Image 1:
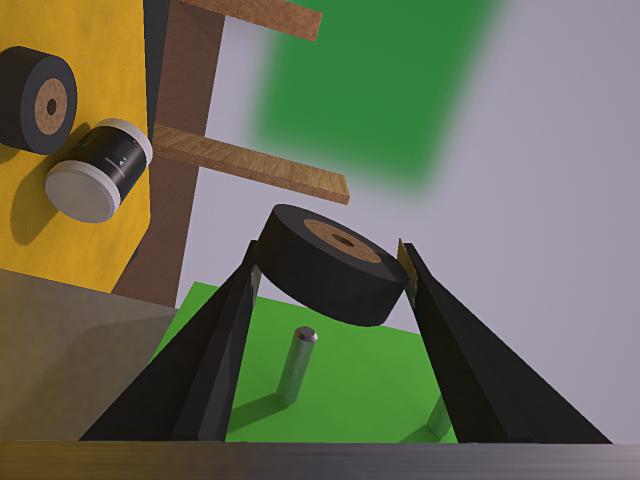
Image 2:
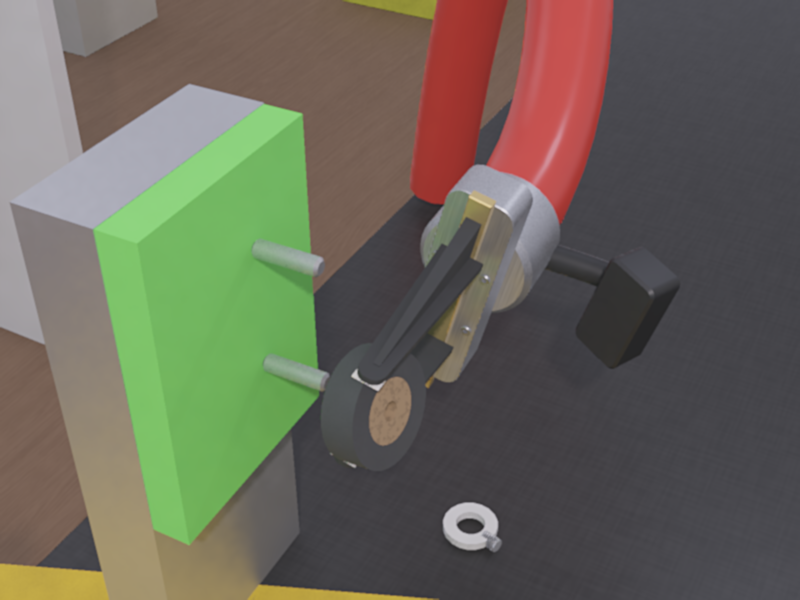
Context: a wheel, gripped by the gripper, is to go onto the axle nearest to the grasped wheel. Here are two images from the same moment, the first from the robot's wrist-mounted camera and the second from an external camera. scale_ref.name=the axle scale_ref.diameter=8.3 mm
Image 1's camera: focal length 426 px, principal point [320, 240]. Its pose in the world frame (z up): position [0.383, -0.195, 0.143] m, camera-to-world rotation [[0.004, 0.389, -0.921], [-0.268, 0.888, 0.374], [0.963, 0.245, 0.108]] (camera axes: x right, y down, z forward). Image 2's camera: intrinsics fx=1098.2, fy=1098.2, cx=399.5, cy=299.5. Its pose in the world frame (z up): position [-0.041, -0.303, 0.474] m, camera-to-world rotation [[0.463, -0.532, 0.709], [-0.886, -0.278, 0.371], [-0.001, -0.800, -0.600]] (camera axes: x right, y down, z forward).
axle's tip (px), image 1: [307, 331]
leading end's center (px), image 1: [319, 283]
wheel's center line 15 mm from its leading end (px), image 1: [340, 245]
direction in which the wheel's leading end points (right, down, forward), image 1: [-0.45, 0.86, 0.23]
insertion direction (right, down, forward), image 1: [-0.27, 0.89, 0.37]
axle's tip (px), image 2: [327, 383]
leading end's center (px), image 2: [358, 401]
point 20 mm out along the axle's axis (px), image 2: [368, 397]
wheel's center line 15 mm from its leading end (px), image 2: [386, 410]
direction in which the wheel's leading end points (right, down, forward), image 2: [-0.81, -0.18, 0.56]
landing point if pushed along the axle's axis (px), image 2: [322, 389]
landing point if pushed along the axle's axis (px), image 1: [306, 324]

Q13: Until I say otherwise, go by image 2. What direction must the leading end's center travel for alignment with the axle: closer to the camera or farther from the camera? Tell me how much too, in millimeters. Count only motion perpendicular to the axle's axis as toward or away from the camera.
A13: farther, 2.5 mm

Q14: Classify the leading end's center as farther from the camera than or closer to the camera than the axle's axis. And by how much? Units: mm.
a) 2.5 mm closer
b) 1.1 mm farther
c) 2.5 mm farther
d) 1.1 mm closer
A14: a

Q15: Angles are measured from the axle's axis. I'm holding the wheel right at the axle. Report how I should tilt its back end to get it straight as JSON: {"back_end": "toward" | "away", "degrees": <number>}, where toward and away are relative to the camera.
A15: {"back_end": "away", "degrees": 13}

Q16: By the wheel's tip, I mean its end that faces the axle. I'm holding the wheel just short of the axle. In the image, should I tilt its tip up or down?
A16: Up

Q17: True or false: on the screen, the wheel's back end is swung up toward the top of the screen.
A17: True

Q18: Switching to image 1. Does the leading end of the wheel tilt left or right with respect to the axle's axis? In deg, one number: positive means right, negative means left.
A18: -10

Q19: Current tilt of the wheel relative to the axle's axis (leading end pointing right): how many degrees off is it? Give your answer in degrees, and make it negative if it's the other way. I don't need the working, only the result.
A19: -10
